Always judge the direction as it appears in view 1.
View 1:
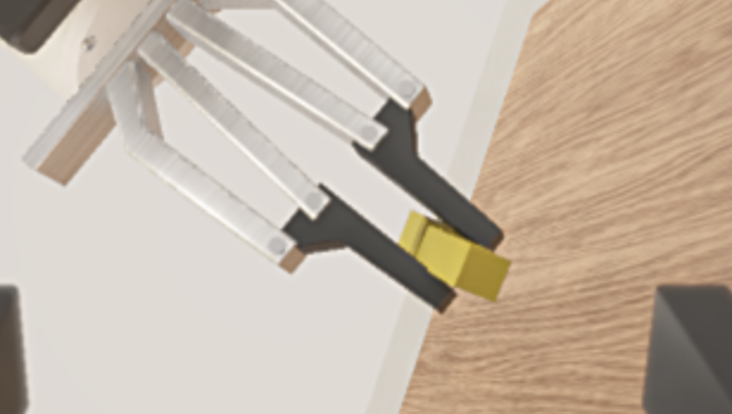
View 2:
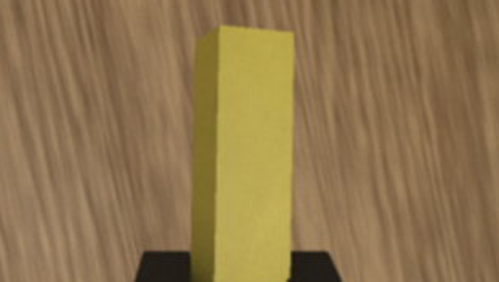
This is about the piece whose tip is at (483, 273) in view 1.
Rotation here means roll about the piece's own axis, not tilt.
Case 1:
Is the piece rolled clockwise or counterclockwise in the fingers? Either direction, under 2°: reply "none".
Counterclockwise

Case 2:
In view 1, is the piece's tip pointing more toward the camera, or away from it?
Toward
